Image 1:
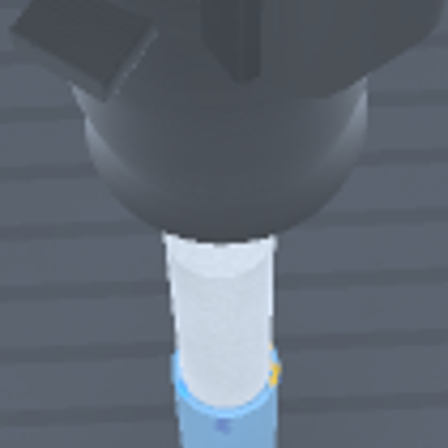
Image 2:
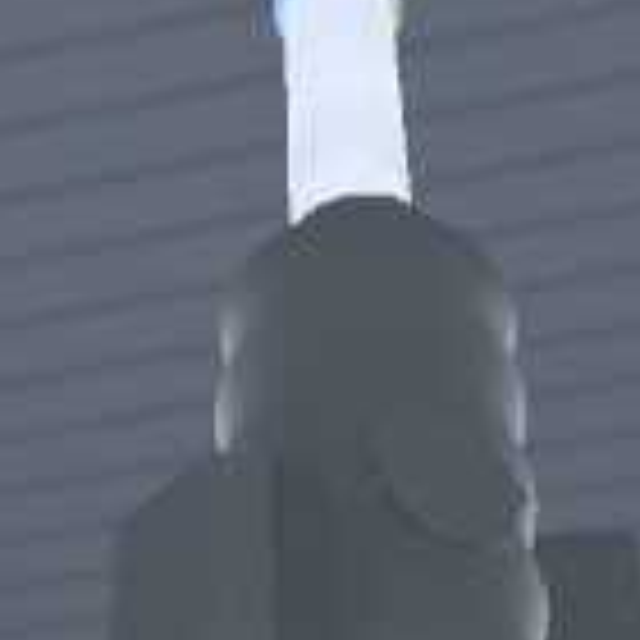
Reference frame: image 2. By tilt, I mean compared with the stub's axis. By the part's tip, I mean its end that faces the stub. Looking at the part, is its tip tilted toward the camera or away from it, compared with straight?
toward

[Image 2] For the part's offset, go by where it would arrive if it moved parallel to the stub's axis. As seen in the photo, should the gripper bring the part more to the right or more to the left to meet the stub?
It should bring it more to the left.

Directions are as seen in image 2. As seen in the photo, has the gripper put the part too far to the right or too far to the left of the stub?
It has put it too far to the right.

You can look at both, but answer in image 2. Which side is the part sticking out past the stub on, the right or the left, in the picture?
right

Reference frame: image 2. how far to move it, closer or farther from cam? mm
farther, 1.1 mm

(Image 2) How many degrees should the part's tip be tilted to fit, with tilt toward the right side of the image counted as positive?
-2°

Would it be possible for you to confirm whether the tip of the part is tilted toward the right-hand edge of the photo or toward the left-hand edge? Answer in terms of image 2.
It is tilted toward the right-hand edge.
